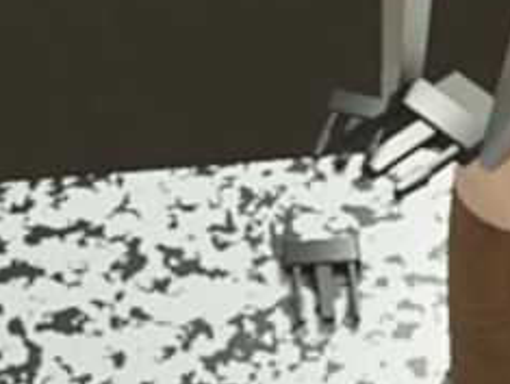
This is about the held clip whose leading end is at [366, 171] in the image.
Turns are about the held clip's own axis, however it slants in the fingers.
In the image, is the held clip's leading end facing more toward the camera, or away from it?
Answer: Toward
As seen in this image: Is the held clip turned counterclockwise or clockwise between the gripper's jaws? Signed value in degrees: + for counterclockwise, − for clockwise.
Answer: -6
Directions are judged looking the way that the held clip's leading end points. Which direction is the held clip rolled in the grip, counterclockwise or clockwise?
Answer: Counterclockwise
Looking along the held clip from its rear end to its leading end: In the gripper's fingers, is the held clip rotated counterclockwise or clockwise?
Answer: Counterclockwise
